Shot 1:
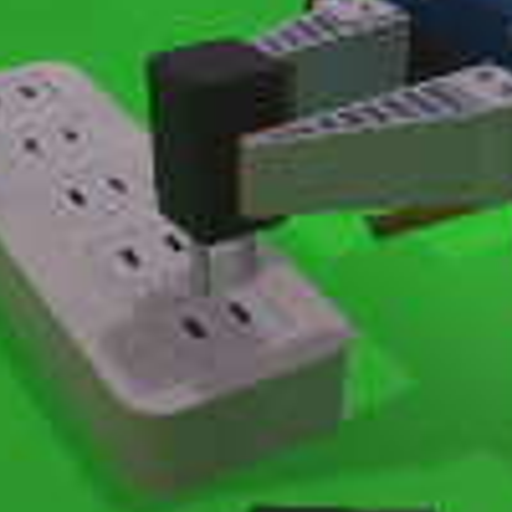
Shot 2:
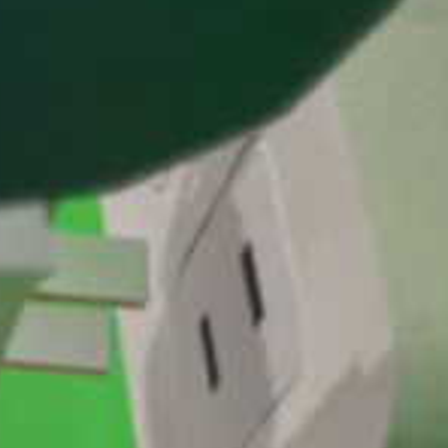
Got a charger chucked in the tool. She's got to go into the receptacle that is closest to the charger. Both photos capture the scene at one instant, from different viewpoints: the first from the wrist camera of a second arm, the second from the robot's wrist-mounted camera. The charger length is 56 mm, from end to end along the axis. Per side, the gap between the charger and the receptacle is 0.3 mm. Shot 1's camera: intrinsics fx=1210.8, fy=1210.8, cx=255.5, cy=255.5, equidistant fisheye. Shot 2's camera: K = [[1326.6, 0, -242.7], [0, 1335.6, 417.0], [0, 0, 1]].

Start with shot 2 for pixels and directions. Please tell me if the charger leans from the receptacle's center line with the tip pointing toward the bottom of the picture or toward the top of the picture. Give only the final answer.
Down

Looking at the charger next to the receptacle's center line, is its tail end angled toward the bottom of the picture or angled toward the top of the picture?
Up

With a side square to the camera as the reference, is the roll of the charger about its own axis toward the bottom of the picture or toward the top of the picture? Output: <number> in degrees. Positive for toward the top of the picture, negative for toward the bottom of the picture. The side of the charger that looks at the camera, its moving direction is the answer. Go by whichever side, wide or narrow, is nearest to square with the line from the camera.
30.9

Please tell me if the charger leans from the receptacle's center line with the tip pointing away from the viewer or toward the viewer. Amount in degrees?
3.0° toward

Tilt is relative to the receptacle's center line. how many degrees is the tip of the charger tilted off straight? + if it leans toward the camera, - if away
+3.0°

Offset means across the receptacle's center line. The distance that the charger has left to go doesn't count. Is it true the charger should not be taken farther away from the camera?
No

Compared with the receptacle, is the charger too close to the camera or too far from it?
Too close

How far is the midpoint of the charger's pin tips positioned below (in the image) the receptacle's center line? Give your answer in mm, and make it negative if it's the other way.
-1.0

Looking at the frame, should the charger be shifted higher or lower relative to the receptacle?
Lower
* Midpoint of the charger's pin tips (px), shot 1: (225, 284)
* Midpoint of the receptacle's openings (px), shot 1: (217, 320)
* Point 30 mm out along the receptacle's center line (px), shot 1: (217, 214)
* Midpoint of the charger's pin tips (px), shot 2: (129, 311)
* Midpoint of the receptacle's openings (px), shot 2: (229, 320)
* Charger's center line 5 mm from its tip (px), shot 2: (73, 306)
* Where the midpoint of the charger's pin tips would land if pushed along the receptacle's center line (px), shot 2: (237, 309)
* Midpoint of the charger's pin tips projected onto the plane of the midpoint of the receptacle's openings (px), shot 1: (225, 317)

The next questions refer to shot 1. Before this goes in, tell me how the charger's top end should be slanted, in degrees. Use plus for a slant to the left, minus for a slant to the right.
-3.1°
